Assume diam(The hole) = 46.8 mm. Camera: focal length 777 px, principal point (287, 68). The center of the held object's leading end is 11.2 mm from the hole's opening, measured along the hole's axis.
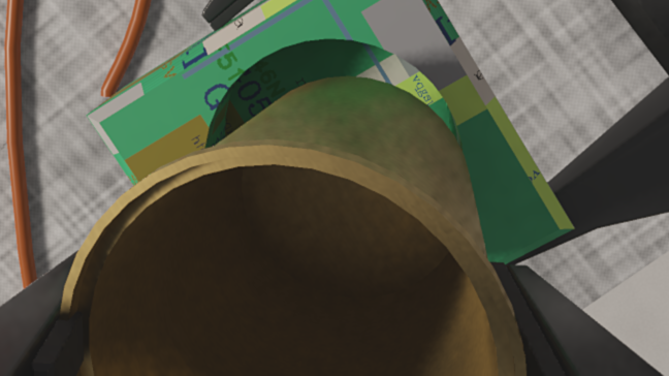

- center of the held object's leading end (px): (350, 191)
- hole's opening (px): (331, 166)
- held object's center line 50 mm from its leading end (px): (288, 349)
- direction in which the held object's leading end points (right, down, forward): [0.21, -0.18, 0.96]
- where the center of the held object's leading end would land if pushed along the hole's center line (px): (351, 169)
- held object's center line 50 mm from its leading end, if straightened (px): (344, 361)
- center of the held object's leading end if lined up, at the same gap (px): (329, 188)
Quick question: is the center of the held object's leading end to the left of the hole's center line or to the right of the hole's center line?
right
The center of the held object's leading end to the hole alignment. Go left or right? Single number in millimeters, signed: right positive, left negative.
-3.6
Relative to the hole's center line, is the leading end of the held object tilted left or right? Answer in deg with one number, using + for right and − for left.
+6.7
